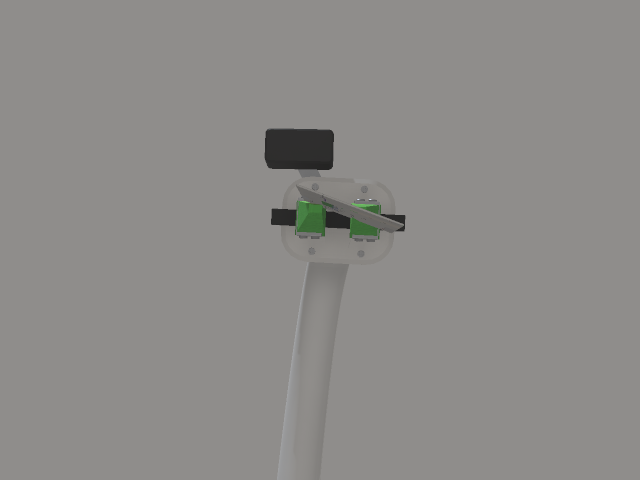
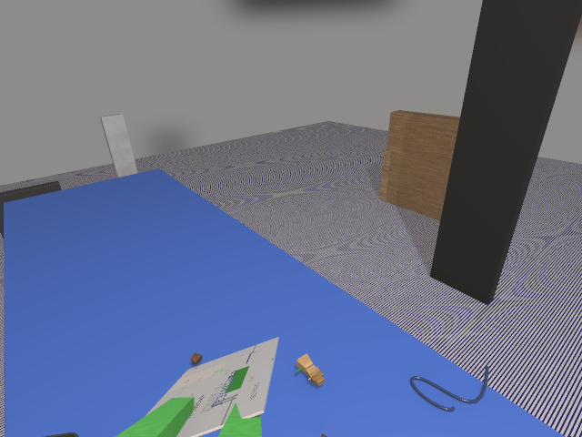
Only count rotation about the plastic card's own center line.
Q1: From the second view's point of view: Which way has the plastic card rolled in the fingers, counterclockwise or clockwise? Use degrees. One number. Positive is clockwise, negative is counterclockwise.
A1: -18
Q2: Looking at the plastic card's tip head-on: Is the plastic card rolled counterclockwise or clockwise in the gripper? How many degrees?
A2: Clockwise, 18°
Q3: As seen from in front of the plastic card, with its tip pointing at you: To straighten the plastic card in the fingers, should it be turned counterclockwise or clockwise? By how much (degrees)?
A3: Counterclockwise, 18°
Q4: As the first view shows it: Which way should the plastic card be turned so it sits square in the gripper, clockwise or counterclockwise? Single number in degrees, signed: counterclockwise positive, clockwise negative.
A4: 18
